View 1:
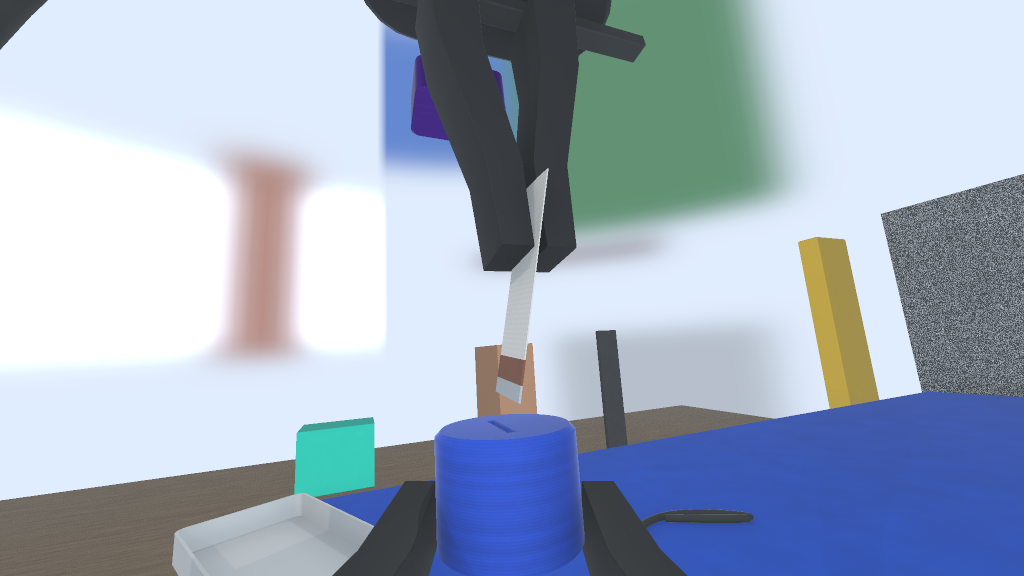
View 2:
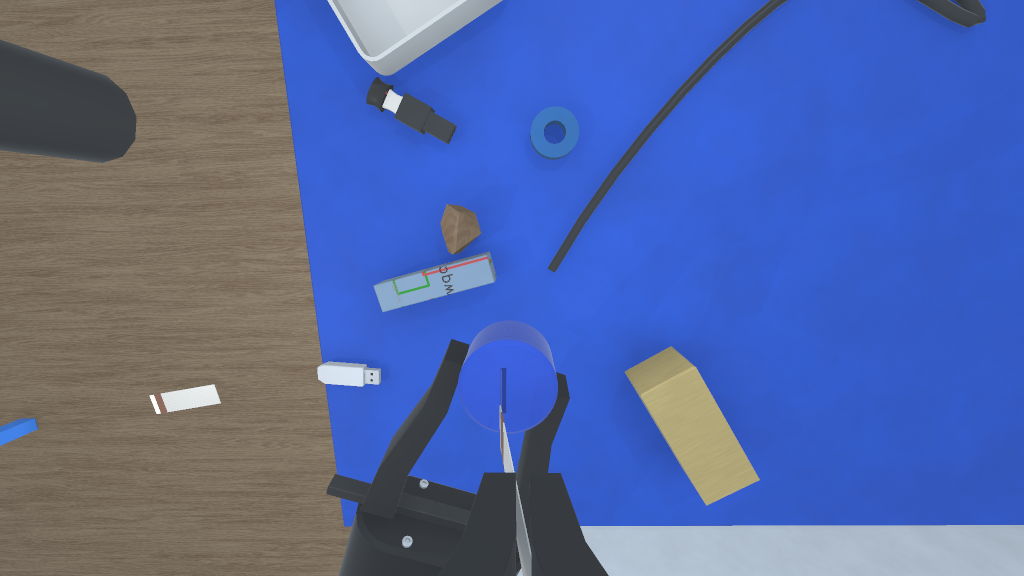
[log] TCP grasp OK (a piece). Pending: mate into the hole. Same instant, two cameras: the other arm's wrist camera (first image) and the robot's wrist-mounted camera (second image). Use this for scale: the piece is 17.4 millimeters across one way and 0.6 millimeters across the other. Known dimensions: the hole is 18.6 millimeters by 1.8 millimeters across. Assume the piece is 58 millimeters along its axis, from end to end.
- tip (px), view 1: [507, 396]
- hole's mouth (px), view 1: [500, 425]
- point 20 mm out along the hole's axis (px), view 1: [496, 352]
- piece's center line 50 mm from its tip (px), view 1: [530, 209]
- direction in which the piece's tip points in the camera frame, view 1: [-0.13, 0.98, -0.15]
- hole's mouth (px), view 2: [503, 391]
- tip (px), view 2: [500, 426]
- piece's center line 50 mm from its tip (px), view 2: [525, 557]
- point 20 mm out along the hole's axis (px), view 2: [500, 419]
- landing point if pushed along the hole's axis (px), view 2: [501, 414]
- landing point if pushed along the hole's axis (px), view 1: [509, 432]
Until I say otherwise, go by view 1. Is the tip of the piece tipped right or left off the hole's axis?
left
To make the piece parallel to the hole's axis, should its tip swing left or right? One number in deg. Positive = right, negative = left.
11
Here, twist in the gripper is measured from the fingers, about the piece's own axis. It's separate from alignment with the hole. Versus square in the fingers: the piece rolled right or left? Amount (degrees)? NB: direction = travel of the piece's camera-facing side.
0°
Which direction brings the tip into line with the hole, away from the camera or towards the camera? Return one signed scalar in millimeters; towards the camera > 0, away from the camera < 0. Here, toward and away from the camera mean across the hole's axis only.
-9
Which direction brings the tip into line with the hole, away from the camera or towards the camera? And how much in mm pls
away, 9 mm
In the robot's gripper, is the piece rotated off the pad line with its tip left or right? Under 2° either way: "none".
left
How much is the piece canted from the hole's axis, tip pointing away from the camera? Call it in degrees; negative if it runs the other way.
1
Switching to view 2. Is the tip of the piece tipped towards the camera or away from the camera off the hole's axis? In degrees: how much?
towards, 4°
